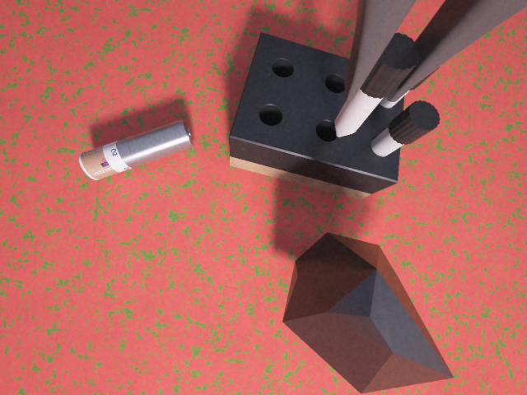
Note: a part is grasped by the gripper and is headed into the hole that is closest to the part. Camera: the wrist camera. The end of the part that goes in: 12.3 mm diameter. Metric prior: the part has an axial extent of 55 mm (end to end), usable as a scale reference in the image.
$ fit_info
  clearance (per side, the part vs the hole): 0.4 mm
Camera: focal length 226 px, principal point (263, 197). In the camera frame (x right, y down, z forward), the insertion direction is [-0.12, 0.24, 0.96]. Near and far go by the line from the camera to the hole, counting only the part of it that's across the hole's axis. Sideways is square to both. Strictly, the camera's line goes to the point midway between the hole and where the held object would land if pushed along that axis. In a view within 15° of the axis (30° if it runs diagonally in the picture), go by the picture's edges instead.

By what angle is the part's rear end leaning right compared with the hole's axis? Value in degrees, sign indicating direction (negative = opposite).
-4

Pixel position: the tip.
(338, 134)

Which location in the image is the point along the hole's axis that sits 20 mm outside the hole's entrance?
(343, 109)

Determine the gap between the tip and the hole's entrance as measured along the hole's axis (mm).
1.5

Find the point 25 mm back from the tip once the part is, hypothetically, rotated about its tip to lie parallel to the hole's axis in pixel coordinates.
(363, 107)
